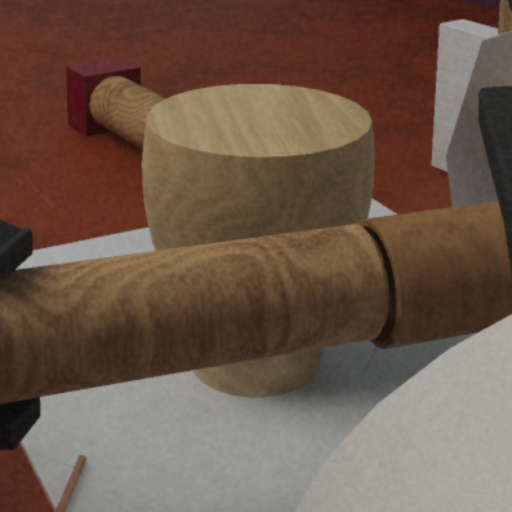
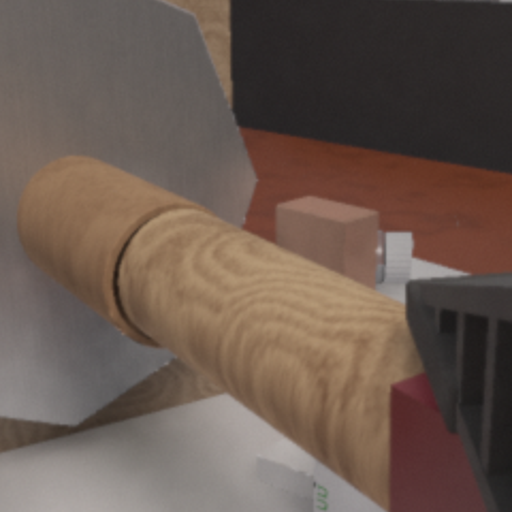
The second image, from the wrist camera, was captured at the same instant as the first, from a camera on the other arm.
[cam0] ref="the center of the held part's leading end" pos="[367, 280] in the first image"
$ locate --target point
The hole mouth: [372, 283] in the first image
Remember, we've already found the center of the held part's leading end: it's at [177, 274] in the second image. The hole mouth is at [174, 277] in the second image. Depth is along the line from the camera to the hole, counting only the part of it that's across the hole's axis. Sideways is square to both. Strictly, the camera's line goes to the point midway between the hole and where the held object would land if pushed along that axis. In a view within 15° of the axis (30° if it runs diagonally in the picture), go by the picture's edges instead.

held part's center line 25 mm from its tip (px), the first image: [283, 293]
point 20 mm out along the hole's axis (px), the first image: [305, 293]
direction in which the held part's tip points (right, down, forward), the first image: [0.94, -0.06, 0.34]
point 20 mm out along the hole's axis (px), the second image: [214, 302]
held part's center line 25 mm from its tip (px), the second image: [229, 305]
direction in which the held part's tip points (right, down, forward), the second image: [-0.50, -0.41, 0.76]
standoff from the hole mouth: 1.5 mm
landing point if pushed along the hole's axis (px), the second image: [174, 272]
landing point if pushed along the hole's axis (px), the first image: [372, 279]

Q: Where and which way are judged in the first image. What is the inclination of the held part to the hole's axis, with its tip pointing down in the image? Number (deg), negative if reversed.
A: 0

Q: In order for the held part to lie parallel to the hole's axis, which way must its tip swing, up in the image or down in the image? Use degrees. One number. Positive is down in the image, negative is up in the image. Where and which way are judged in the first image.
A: 0

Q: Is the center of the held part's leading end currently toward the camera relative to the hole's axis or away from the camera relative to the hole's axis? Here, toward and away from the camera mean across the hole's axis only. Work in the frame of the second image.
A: toward

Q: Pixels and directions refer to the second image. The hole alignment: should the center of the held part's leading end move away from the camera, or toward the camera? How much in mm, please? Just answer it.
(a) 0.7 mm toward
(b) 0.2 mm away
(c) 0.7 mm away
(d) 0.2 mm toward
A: c
